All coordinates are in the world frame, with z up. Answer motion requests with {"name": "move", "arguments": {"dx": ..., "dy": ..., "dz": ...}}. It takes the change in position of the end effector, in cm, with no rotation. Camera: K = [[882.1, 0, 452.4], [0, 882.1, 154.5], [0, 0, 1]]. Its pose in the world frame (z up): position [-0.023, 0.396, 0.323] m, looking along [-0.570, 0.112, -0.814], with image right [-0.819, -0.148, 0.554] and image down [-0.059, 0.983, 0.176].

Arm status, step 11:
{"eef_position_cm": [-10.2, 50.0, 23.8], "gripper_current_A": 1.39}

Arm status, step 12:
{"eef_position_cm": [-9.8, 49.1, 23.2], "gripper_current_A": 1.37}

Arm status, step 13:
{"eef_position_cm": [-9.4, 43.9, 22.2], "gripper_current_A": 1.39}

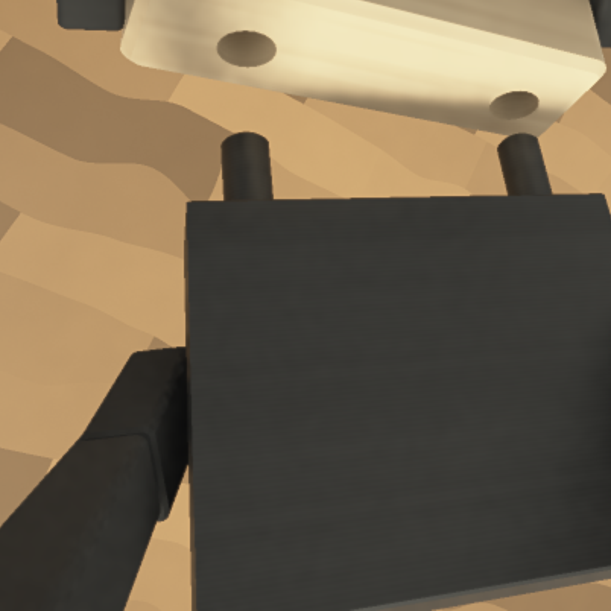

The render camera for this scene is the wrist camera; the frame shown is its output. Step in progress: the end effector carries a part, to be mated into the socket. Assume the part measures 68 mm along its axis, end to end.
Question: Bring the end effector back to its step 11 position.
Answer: {"name": "move", "arguments": {"dx": -0.8, "dy": 6.1, "dz": 1.6}}
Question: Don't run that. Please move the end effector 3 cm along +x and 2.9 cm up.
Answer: {"name": "move", "arguments": {"dx": 3.0, "dy": 0.0, "dz": 2.9}}
